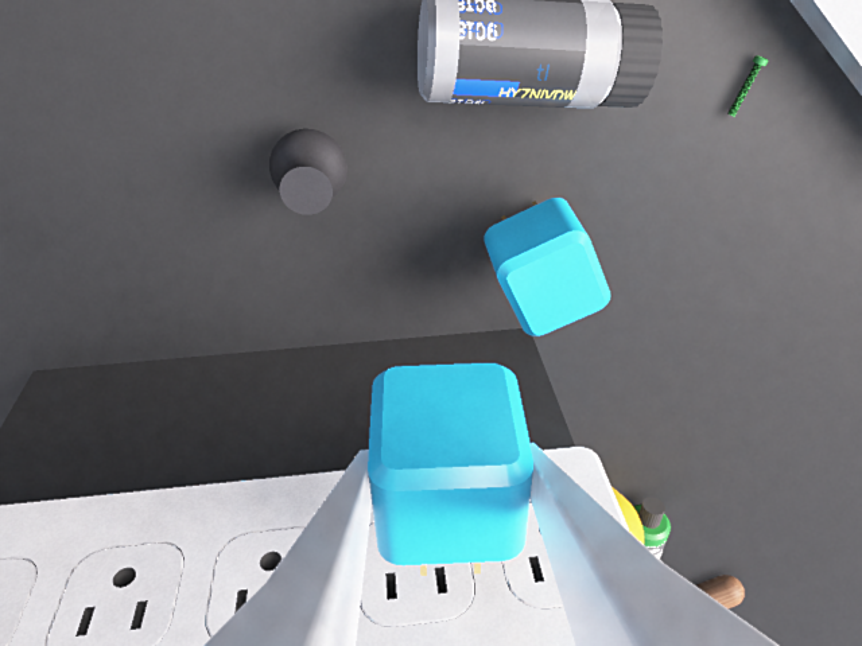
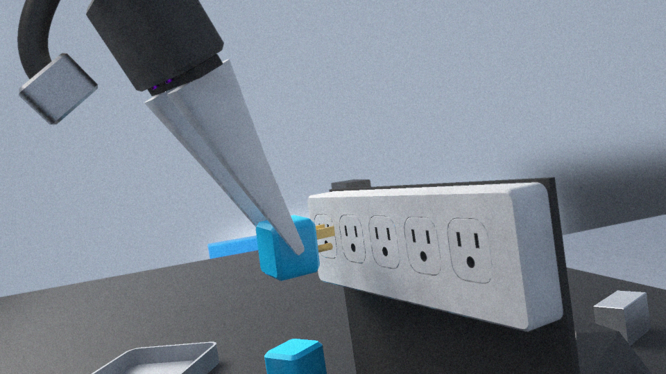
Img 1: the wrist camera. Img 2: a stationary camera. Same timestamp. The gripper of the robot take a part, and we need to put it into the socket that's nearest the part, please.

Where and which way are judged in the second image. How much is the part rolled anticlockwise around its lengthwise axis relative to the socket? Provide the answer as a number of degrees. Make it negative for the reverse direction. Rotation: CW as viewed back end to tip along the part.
-5
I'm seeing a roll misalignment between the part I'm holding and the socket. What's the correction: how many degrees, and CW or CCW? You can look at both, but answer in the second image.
5° CCW
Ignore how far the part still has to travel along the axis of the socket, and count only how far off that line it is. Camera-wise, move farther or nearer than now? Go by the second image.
Nearer
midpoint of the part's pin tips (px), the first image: (448, 545)
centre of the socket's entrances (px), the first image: (414, 564)
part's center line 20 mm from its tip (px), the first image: (448, 493)
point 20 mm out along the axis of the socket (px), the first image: (411, 517)
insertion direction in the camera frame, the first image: [0.02, 0.80, 0.60]
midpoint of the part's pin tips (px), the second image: (330, 237)
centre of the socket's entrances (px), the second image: (352, 238)
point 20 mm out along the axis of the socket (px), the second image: (325, 244)
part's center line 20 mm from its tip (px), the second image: (303, 243)
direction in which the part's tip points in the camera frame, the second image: [0.87, -0.15, 0.48]
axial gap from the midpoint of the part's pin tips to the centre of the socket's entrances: 11.0 mm
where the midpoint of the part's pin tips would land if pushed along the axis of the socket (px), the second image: (344, 234)
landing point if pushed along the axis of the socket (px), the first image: (449, 570)
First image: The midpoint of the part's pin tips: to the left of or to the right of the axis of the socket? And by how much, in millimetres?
8.9 mm right
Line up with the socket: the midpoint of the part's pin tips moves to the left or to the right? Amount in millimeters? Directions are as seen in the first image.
8.9 mm left
